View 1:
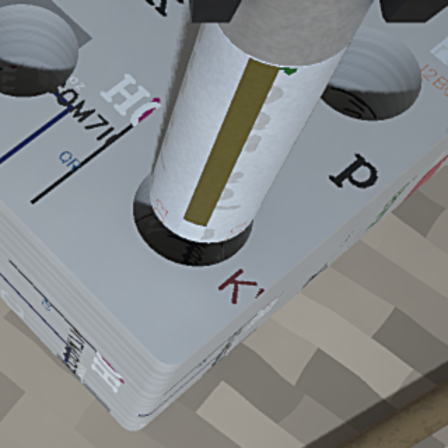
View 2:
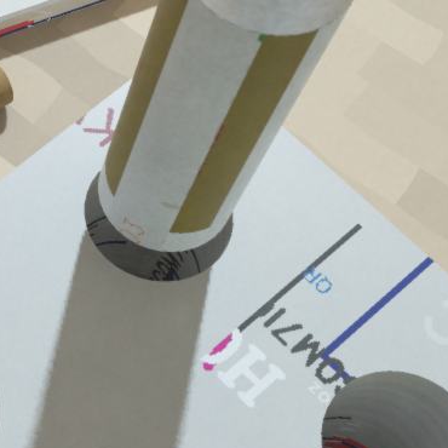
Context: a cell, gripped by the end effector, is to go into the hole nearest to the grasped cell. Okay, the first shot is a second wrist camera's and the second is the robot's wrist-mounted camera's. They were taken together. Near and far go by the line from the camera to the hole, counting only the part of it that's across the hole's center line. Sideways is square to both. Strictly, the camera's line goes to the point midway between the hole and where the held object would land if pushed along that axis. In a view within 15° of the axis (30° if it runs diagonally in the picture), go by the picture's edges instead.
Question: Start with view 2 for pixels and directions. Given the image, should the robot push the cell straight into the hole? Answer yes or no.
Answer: Yes. It's lined up and straight, so guide it straight in.
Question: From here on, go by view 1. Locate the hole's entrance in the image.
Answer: (192, 212)
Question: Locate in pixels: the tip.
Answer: (203, 194)
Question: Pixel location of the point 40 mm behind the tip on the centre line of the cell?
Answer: (267, 45)
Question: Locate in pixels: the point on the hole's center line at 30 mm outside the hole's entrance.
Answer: (235, 115)
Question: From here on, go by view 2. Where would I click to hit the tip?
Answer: (164, 192)
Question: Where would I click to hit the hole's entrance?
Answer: (158, 214)
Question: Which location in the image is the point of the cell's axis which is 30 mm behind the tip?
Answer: (223, 63)
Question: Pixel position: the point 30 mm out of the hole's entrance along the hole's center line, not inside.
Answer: (212, 93)
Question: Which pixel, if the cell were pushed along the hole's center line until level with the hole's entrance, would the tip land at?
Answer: (155, 214)
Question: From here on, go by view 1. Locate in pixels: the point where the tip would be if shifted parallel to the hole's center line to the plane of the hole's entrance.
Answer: (195, 212)
